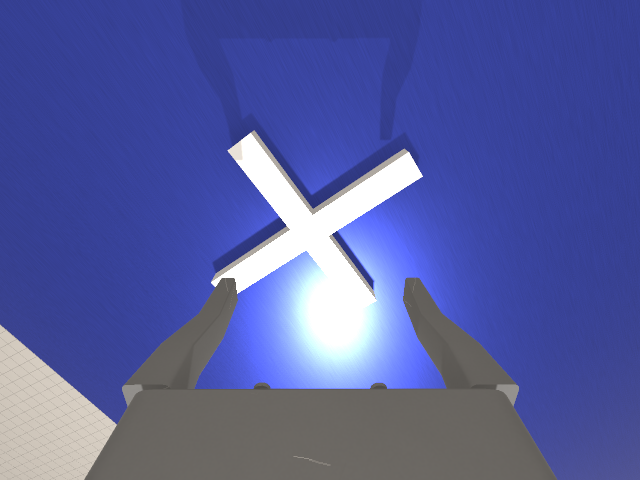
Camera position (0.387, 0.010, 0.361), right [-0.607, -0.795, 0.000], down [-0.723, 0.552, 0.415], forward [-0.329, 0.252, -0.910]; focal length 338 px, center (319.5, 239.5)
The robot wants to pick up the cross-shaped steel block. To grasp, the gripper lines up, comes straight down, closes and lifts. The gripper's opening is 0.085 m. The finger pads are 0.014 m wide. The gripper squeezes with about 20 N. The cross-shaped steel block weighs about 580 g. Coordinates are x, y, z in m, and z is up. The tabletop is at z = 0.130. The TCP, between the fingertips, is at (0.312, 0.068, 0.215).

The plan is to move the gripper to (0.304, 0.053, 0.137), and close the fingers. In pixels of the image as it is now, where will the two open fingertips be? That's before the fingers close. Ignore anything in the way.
(284, 227) and (402, 227)

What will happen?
A finger hits the cross-shaped steel block on the way in.

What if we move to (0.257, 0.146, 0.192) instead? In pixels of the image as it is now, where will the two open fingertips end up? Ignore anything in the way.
(214, 385) and (339, 385)

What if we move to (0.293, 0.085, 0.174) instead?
(251, 289) and (381, 289)

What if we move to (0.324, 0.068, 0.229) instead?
(211, 289) and (397, 289)

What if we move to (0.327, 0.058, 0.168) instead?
(248, 223) and (387, 223)
